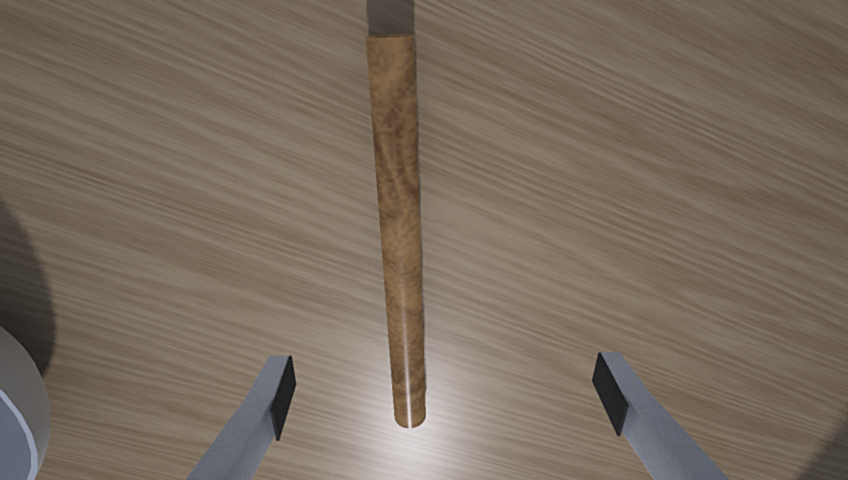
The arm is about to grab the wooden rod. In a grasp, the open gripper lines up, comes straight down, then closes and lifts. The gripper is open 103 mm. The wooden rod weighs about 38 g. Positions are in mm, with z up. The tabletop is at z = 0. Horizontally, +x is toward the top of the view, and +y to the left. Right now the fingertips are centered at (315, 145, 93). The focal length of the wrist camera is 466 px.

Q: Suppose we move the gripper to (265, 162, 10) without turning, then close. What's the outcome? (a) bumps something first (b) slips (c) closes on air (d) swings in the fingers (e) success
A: e

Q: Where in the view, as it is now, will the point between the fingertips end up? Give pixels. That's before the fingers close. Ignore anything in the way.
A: (402, 331)

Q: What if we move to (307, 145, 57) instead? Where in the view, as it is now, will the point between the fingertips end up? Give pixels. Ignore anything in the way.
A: (439, 323)

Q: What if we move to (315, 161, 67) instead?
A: (399, 322)
